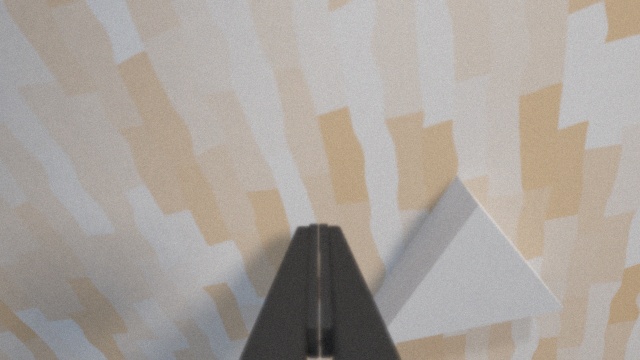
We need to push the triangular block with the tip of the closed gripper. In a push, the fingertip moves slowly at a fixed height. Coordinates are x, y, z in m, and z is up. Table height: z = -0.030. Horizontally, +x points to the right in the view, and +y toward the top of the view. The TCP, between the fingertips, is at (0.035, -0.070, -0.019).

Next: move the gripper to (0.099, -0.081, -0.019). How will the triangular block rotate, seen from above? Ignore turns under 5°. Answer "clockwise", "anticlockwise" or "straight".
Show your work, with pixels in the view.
The push goes from (318, 237) to (532, 264).
In the view, it goes mostly right.
The center of mass is at (459, 274). Projected to the push's height, it's at (463, 281).
The push's line passes above the center of mass.
Pushing right, above the center of mass, turns it clockwise.
Answer: clockwise

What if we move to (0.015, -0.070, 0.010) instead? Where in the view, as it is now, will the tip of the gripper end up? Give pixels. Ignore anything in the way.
(223, 324)

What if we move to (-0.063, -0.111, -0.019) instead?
(27, 336)
